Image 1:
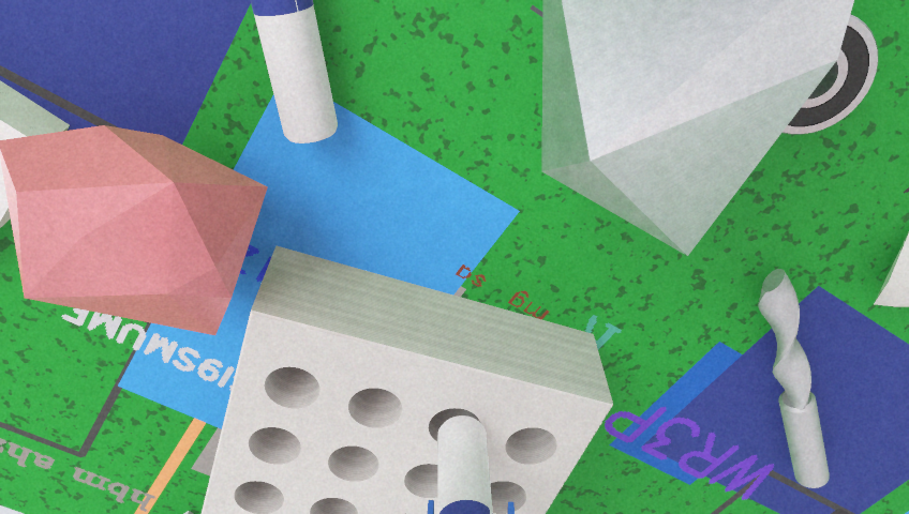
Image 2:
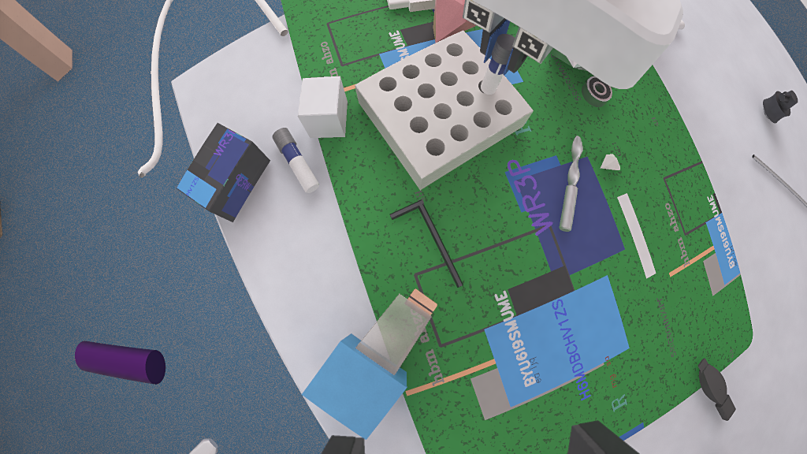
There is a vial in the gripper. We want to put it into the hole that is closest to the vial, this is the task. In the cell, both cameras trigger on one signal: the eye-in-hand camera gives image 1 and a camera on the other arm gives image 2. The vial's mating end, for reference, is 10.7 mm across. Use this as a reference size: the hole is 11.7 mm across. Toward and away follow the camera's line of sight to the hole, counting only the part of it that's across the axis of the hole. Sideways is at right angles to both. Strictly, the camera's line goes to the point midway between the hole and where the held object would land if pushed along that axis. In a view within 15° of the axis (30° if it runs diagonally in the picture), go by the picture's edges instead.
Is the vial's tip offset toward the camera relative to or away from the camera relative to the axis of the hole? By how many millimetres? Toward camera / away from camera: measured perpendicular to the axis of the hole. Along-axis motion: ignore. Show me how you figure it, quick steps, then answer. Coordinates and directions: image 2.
Image 2: tip at [488, 88], hole at [486, 86]
Image 1: tip at [461, 432], hole at [454, 427]
Let g be the gap along the axis, d the offset away from image 2's camera, and s the offset to the right in image 2
s ≈ 1.2 mm
In image 2 it looks -0.9 mm out along the axis: 0.57 g + 0.82 d = -0.9
In image 1 it looks 1.0 mm out along the axis: 0.71 g - 0.68 d - 0.18 s = 1.0
Solving: g = 0.4 mm, d = -1.4 mm
=> 1.4 mm toward
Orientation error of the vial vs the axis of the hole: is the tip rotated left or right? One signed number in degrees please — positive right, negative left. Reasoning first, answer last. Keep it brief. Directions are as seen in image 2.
Tip at [488, 88]
30 mm back along its center line: [499, 62]
If it were straight, that would be at [497, 63]
The difference has a component of 1.2 px right
At about 1.68 px/mm, that's 1.2 / 1.68 = 0.7 mm
Its tail end leans asin(0.7 / 30) = 1° that way, so its tip points left
=> -1
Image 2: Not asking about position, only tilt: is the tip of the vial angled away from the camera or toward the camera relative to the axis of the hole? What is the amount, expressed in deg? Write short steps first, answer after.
If it were straight, the vial would be seen about 34° from end-on
It's seen about 37° from end-on
Its tail end leans 37 - 34 = 3° away from the camera, so its tip points toward the camera
=> 3° toward
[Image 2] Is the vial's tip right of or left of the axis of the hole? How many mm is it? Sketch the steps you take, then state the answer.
Tip at [488, 88], hole at [486, 86]
Gap along the axis ≈ 0.4 mm
Pushed straight in, it lands at [487, 89]
Its miss has a component of 1.8 px right
Scale that way ≈ 1.5 px/mm
Offset = 1.8 / 1.5 = 1.2 mm
=> 1.2 mm right
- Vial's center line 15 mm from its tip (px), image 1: [464, 483]
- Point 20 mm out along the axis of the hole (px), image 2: [493, 70]
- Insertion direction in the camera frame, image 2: [0.00, 0.18, 0.98]
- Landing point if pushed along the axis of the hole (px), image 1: [461, 430]
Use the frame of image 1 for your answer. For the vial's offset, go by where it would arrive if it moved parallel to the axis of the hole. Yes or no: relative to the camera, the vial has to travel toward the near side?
Yes
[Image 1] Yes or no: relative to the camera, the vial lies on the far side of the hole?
Yes
